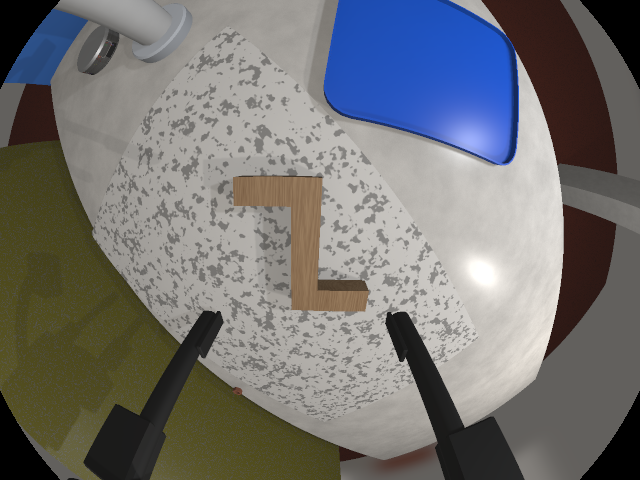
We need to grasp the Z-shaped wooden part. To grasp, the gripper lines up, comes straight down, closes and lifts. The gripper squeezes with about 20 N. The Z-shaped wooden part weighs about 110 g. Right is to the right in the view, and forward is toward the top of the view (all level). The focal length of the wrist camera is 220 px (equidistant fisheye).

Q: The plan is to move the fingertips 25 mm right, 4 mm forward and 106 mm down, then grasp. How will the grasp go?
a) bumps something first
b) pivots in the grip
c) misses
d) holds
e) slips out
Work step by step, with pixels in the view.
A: Open fingertips: [282, 250] and [380, 249]
Their height above the table: 16 mm
Way in: clear.
The fingers overlap it by 9 mm from their tips.
Width at the pads: 27 mm
Once gripped, the pads press on it head-on.
Weight: about 110 g
Center of mass: [305, 247], 2 mm horizontally from the middle of where it's gripped
The pads can hold that.
Answer: d

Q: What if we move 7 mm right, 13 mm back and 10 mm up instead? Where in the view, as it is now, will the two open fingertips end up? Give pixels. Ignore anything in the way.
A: [232, 342] and [396, 342]

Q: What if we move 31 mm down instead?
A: [236, 291] and [375, 291]
